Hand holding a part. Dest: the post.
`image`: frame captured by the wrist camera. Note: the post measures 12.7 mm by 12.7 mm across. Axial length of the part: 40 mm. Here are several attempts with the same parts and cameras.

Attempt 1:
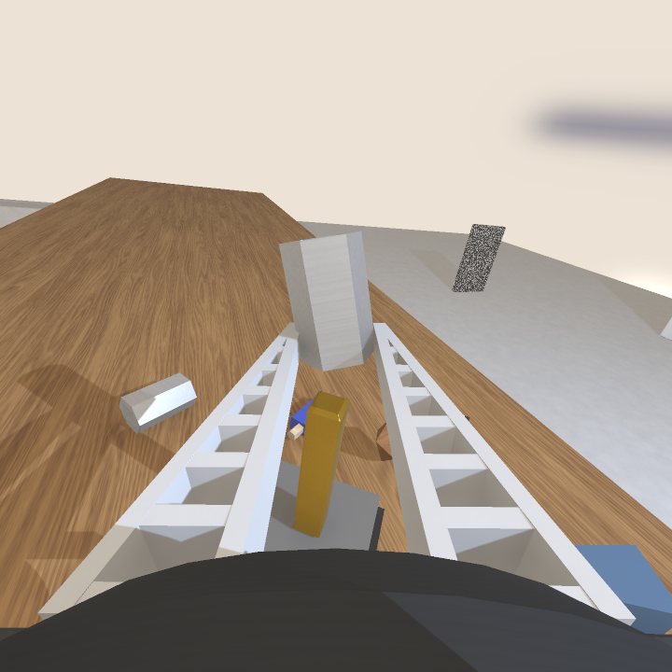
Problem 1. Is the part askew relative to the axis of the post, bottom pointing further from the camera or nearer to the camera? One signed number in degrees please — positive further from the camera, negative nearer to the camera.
-9
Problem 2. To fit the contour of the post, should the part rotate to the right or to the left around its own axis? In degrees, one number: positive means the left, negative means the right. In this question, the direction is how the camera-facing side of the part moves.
24
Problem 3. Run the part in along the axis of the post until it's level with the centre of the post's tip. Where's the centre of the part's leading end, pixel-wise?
[332, 395]
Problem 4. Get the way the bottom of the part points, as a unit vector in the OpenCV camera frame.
[0.15, 0.94, 0.30]

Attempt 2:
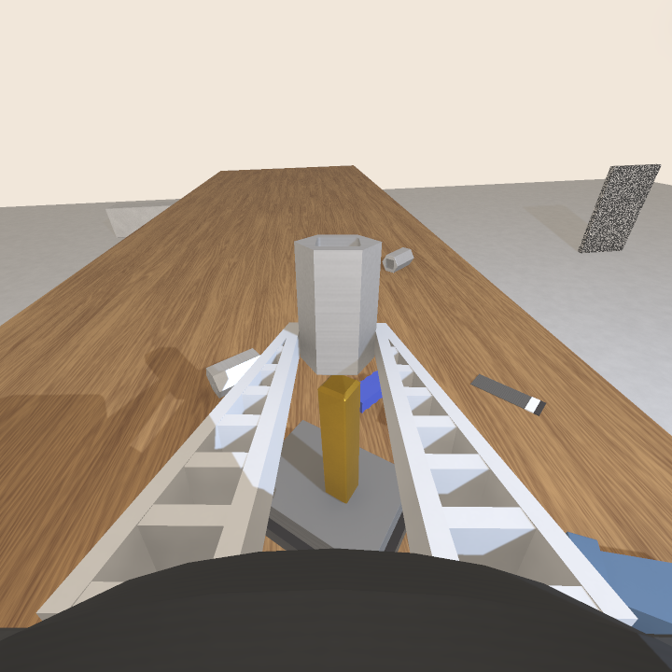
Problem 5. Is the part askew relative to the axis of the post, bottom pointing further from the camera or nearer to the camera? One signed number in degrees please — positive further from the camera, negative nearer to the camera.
-7
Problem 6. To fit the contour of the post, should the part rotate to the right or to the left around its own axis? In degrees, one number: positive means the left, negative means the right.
32
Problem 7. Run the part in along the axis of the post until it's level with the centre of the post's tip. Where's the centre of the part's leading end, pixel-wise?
[338, 388]
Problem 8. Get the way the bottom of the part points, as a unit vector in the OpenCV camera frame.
[0.00, 0.89, 0.45]

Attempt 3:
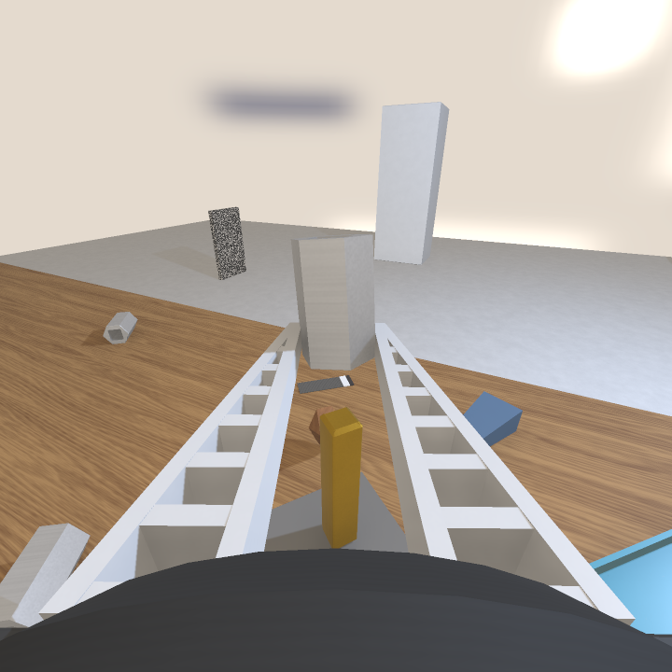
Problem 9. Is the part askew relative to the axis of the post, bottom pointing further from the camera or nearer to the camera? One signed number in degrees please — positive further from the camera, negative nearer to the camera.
-8
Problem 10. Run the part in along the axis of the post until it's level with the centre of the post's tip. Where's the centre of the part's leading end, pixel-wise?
[337, 413]
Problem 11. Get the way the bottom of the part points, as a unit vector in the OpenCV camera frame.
[0.06, 0.94, 0.32]

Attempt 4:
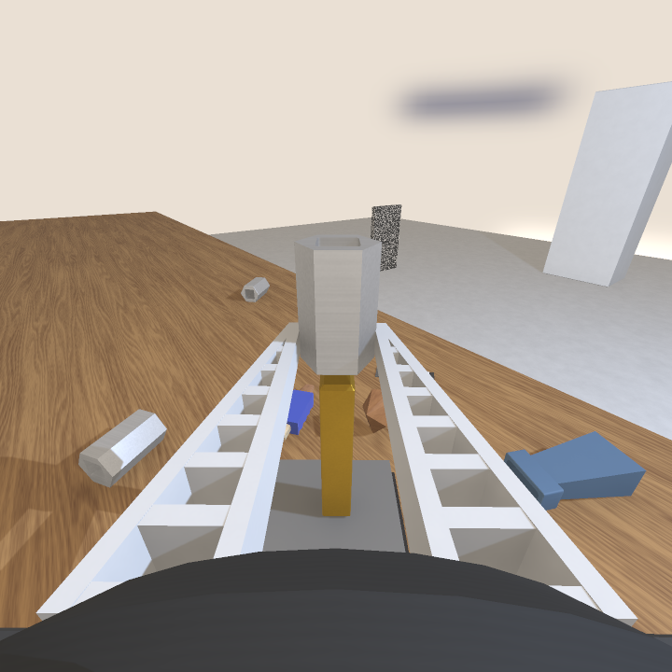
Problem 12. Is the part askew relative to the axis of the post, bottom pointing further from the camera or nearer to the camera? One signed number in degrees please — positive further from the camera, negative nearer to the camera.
0
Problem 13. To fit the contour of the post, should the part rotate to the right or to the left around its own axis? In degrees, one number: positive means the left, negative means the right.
0
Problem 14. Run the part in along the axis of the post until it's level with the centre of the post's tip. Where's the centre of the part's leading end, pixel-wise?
[337, 376]
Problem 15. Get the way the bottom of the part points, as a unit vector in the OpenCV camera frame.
[0.00, 0.89, 0.45]

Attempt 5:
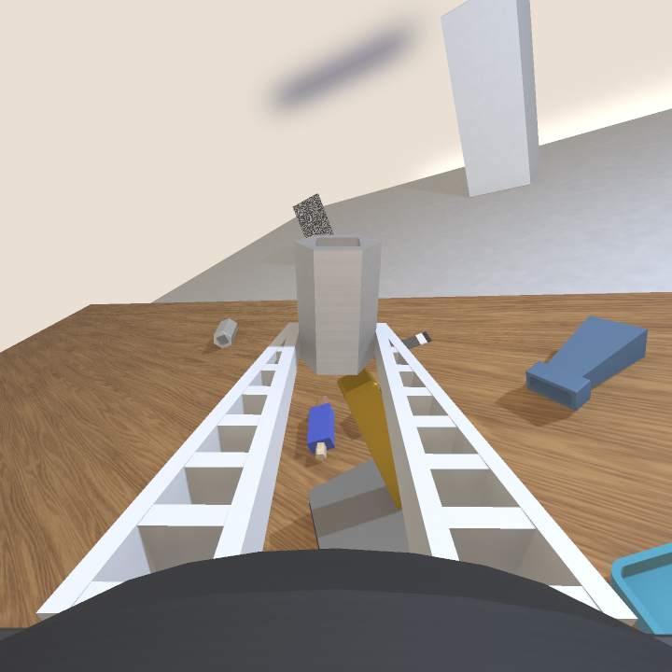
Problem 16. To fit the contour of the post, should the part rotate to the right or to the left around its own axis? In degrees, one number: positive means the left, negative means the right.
-15
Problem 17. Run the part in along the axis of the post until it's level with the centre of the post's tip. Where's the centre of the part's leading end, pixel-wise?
[347, 379]
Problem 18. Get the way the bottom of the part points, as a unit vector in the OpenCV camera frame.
[0.00, 0.89, 0.45]

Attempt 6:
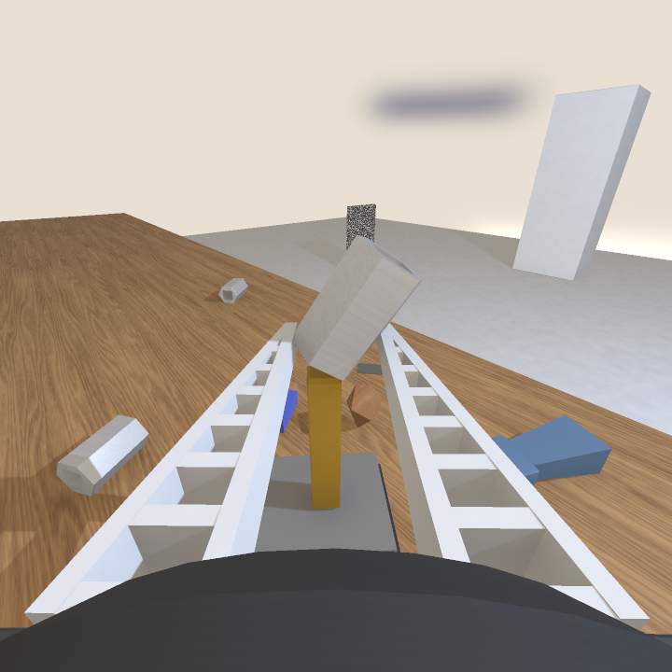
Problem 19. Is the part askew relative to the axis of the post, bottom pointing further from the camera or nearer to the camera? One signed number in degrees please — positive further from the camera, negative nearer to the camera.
0
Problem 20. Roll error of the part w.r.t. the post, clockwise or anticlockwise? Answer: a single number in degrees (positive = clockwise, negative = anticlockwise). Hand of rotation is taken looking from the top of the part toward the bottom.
-3
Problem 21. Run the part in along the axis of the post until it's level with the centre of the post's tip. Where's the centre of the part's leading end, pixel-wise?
[323, 376]
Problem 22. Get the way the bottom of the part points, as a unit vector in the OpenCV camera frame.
[-0.54, 0.76, 0.36]
